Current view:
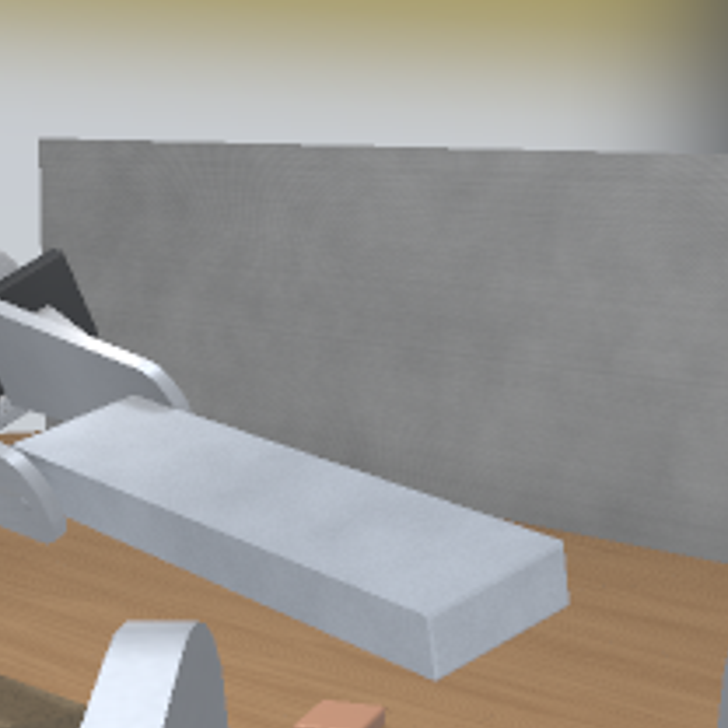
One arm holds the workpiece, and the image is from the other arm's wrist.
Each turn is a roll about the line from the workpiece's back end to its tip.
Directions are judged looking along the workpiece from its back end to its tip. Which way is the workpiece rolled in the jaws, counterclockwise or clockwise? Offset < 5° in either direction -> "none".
Counterclockwise
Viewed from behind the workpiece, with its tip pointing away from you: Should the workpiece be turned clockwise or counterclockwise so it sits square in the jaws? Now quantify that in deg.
11° clockwise
